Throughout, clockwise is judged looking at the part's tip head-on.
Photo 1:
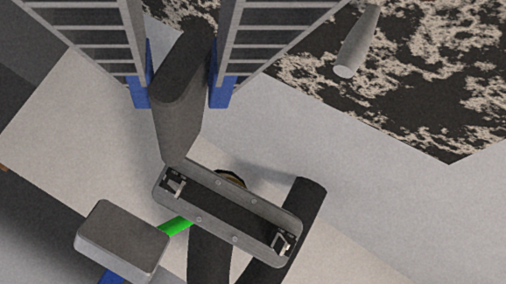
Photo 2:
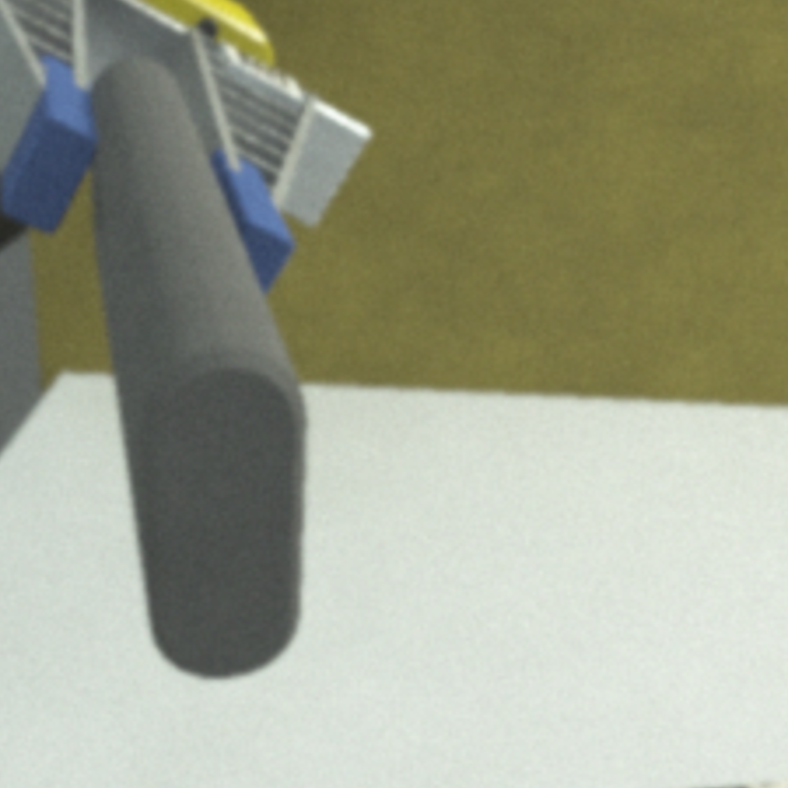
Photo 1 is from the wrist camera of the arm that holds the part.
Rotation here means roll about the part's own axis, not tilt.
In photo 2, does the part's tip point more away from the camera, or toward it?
toward

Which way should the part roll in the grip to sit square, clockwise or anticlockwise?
clockwise

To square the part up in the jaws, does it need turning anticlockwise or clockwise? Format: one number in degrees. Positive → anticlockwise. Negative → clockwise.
-30
